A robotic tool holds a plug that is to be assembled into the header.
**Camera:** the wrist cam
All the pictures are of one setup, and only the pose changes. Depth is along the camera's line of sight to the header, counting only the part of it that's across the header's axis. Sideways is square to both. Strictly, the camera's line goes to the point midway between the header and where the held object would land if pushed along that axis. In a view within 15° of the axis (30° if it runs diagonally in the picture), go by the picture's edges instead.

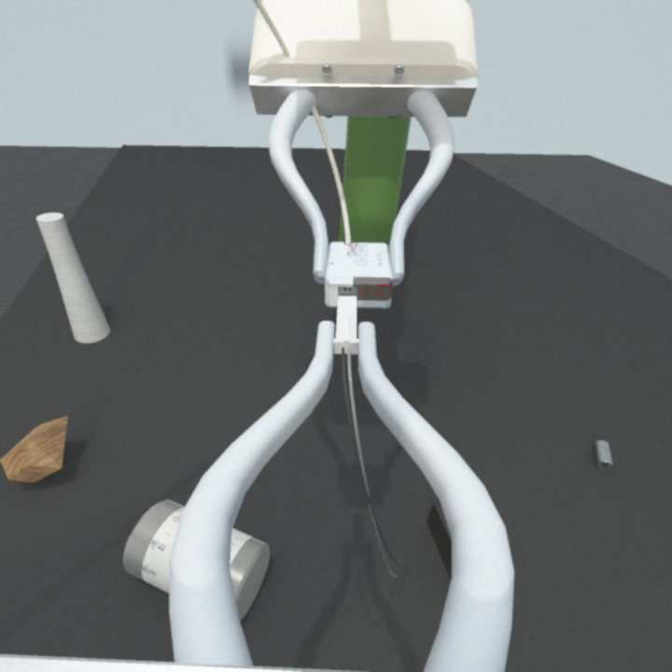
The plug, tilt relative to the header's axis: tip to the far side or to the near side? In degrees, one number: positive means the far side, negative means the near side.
0

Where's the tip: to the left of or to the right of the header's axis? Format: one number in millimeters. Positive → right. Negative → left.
0

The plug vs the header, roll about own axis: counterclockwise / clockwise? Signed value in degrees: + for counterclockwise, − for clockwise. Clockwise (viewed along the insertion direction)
0
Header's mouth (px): (347, 292)
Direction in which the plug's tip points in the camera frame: [0.04, -0.62, 0.78]

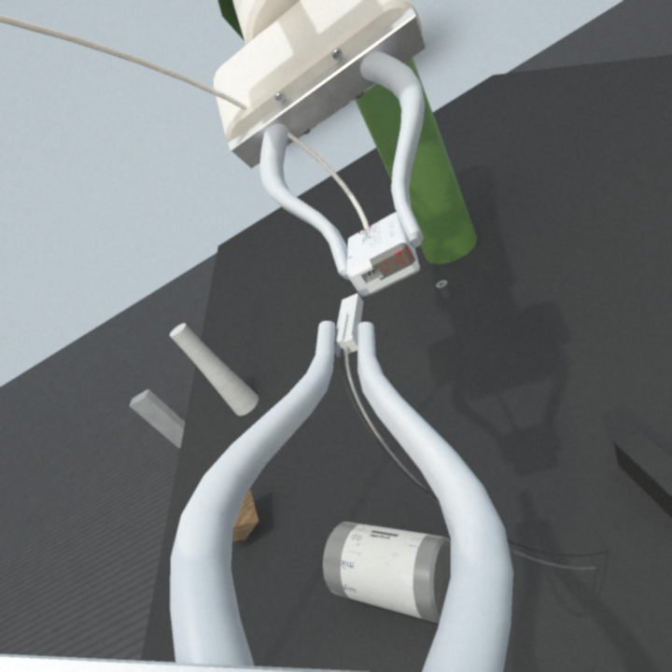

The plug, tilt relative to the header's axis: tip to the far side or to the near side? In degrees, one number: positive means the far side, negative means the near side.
0

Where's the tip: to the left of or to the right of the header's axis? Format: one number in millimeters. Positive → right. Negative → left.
-8

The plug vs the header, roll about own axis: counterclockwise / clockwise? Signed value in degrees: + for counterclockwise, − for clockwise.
-1
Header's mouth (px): (371, 275)
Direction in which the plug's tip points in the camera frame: [0.13, -0.62, 0.77]

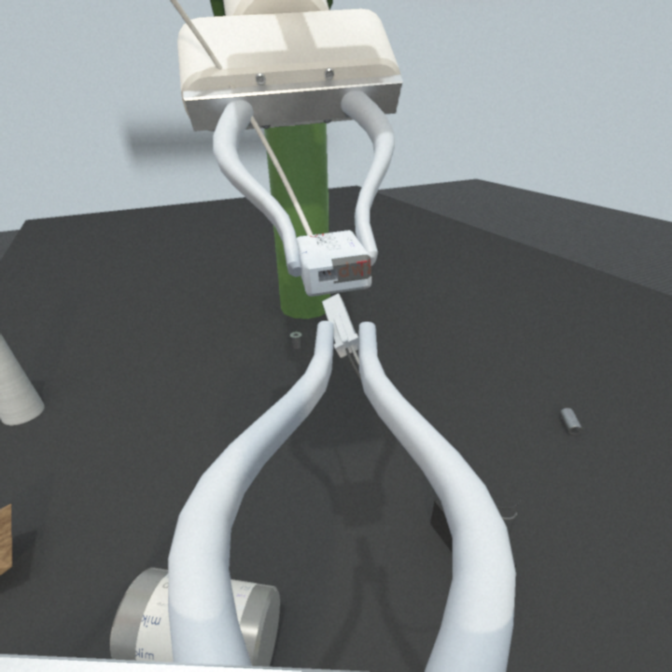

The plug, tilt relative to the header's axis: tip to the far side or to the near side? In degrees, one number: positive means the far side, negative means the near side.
-6

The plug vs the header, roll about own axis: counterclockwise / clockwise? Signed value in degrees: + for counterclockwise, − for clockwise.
+21
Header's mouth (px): (328, 275)
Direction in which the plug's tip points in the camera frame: [-0.20, -0.60, 0.77]

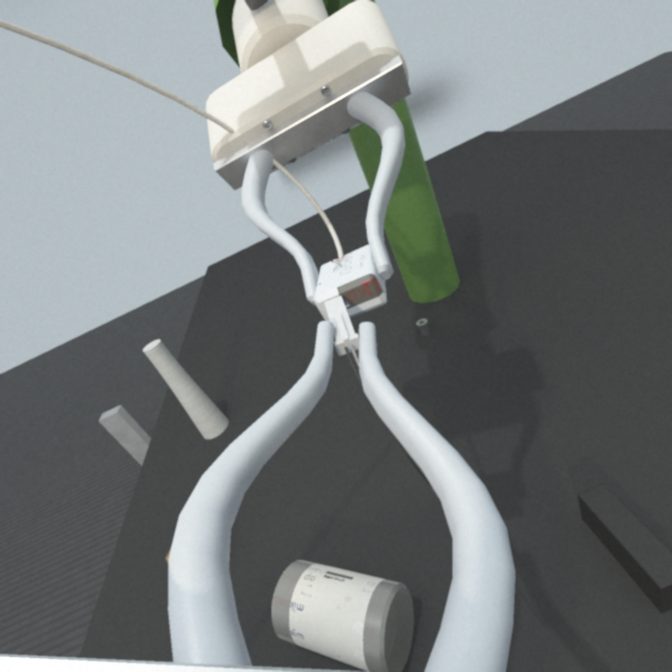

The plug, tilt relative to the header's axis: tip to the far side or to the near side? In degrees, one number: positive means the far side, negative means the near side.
0

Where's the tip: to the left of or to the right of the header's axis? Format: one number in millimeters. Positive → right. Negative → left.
-2

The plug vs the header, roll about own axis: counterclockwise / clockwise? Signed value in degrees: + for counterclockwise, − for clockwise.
-8
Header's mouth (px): (338, 304)
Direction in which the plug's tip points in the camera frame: [-0.17, -0.57, 0.80]

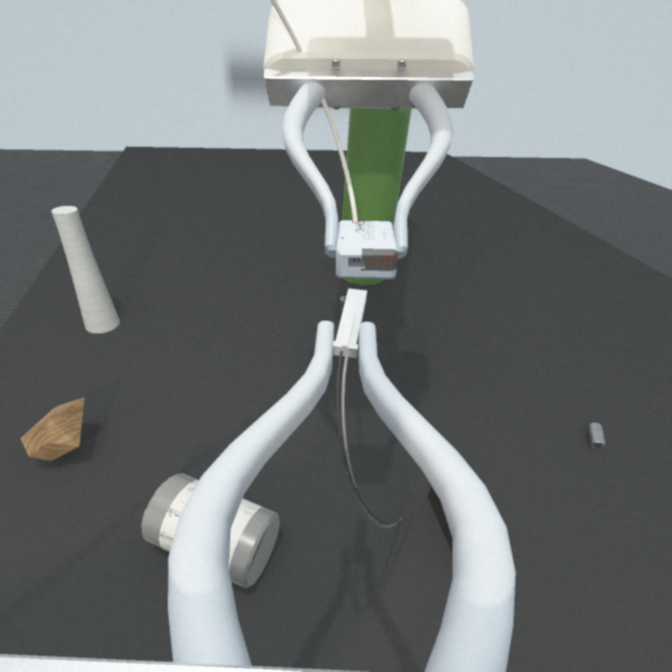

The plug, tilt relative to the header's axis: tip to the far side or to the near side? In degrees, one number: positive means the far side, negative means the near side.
-12

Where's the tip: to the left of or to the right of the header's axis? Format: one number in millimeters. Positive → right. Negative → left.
0

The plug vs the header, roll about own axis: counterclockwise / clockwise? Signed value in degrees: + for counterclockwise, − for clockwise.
0
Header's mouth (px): (356, 262)
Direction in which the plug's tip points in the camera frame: [0.19, -0.75, 0.63]

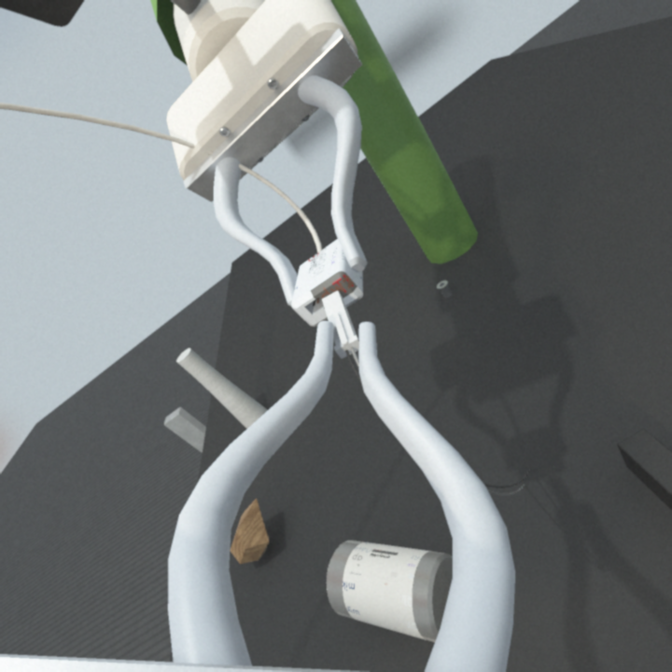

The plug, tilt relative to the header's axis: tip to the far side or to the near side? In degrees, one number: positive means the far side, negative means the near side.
-3

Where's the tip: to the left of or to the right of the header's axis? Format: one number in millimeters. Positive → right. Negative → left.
+6

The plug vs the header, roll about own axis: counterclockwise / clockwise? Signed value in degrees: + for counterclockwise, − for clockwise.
-11
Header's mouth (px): (315, 306)
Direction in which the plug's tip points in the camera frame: [-0.20, -0.66, 0.72]

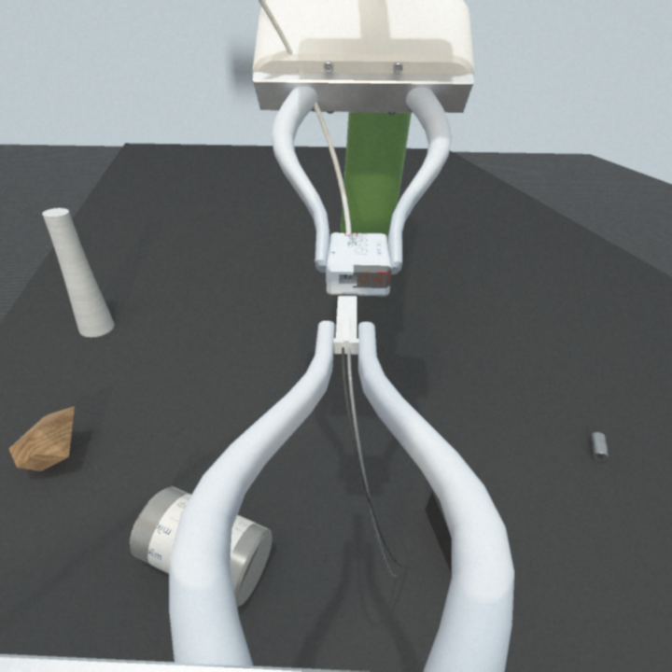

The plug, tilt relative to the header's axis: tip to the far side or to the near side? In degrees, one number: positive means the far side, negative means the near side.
0

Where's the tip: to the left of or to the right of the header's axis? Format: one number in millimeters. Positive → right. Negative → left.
0

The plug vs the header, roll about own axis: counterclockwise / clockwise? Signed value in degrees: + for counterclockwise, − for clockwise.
0
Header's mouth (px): (347, 279)
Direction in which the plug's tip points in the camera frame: [0.04, -0.62, 0.78]

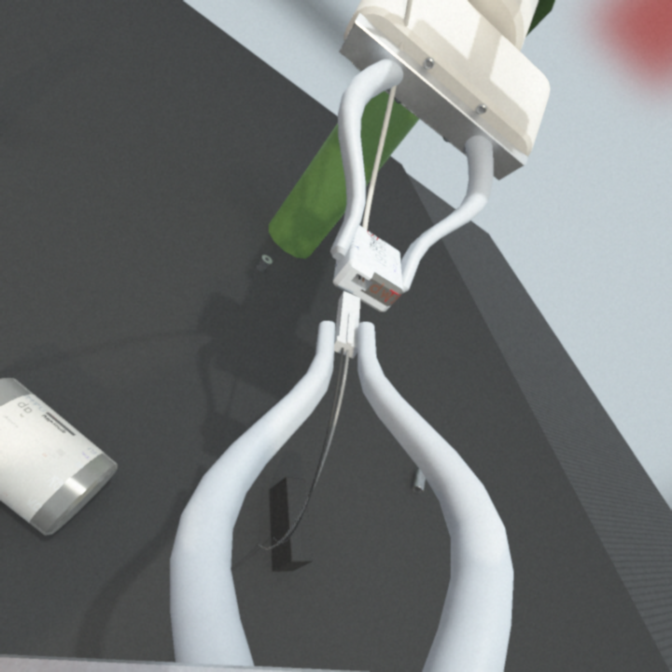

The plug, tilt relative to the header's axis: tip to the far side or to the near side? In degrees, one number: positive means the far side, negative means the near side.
0

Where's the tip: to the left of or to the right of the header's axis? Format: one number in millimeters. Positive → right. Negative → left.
-4

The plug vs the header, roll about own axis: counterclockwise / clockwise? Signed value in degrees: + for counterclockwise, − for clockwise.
+8
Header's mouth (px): (361, 282)
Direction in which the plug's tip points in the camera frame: [0.07, -0.66, 0.75]
